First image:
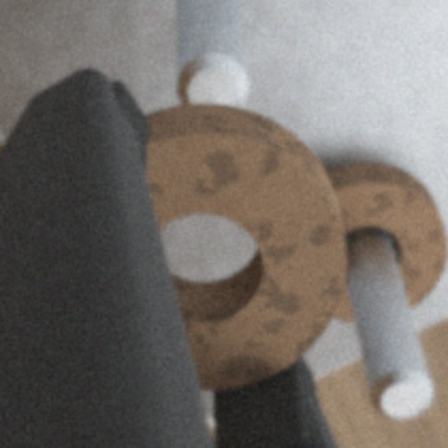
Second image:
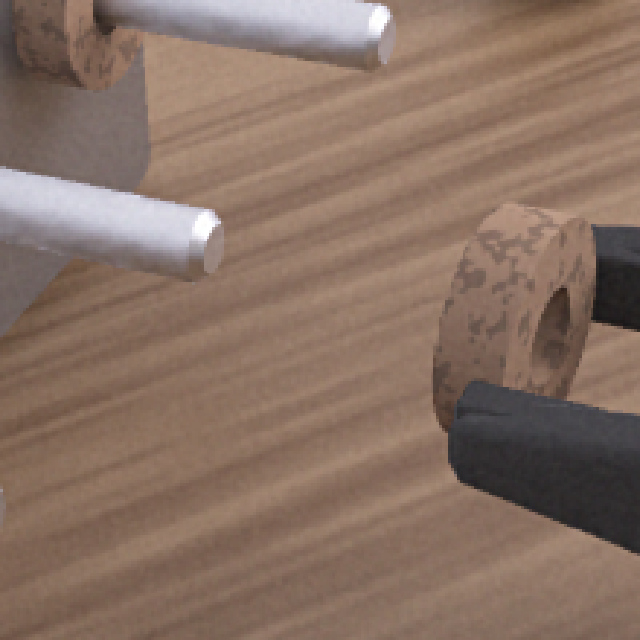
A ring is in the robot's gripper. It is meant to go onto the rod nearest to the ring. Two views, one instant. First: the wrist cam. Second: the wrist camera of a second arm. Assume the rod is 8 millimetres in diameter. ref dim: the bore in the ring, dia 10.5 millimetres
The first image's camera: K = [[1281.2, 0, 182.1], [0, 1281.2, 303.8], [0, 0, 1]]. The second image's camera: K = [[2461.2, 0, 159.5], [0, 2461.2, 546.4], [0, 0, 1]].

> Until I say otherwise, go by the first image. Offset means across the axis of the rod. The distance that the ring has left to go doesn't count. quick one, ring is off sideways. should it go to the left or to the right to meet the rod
to the right
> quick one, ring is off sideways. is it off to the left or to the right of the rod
to the left
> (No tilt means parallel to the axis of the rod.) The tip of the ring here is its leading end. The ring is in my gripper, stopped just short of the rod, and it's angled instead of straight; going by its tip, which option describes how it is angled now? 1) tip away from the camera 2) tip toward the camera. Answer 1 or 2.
1
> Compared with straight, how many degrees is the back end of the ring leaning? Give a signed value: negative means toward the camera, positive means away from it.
-3.1°
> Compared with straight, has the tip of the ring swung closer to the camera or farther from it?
farther
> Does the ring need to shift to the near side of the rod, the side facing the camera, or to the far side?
near
